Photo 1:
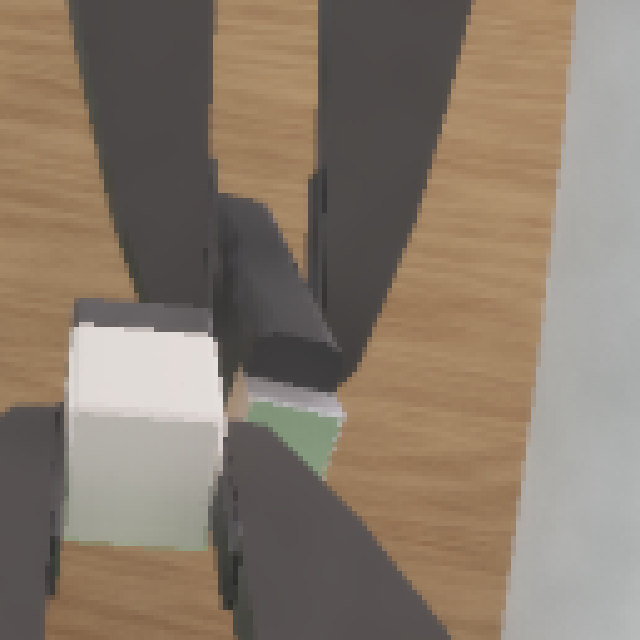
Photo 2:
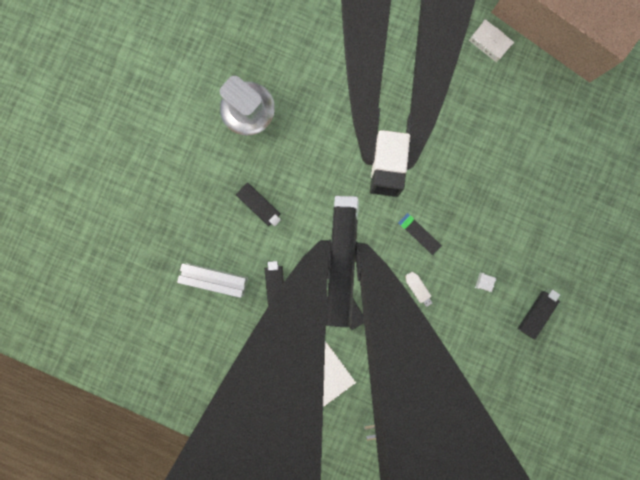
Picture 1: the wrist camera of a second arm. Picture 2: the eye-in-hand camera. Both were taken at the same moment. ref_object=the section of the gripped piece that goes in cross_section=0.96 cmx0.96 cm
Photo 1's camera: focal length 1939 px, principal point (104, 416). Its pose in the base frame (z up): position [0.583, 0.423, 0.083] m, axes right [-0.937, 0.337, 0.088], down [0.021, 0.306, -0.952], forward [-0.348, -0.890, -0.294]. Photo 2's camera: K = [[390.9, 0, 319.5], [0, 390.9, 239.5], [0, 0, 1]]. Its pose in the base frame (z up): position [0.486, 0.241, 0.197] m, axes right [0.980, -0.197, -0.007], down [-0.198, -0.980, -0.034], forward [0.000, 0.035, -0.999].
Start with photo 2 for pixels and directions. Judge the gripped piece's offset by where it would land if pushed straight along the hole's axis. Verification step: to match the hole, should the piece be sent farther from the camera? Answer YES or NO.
NO

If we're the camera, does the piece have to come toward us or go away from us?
toward us
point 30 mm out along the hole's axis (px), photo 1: (132, 250)
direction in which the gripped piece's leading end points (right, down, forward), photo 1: [0.06, 0.39, -0.92]
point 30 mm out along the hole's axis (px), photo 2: (378, 262)
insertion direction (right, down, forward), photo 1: [0.00, 0.43, -0.90]
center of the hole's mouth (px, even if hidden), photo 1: (136, 363)
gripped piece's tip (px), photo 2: (347, 199)
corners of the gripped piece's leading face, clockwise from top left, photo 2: (335, 196), (356, 196), (358, 201), (338, 201)

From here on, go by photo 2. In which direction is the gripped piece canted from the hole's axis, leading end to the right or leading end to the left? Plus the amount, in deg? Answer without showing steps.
3 deg left

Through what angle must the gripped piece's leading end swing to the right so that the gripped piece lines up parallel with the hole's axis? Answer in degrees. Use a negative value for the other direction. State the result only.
3
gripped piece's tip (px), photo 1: (284, 450)
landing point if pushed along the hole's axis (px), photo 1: (286, 463)
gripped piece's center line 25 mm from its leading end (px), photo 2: (343, 255)

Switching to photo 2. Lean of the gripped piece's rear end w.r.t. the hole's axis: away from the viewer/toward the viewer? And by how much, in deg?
3 deg away

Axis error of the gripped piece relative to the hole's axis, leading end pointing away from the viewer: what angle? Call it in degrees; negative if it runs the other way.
-3
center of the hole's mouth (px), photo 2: (386, 191)
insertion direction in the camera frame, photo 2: [0.13, -0.98, 0.18]

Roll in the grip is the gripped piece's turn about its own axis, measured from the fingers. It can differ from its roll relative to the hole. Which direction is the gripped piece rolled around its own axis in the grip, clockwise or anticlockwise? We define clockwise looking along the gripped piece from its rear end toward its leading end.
anticlockwise
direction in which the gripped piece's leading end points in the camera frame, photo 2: [0.08, -0.99, 0.13]

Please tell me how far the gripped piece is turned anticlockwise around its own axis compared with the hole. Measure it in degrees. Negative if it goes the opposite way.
10
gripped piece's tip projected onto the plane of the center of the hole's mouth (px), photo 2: (348, 193)

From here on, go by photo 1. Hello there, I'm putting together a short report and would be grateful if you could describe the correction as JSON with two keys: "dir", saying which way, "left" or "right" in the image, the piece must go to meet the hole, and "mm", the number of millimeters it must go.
{"dir": "left", "mm": 13.0}

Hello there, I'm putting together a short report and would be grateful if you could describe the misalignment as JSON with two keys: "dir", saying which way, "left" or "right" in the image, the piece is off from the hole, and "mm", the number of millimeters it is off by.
{"dir": "right", "mm": 13.0}
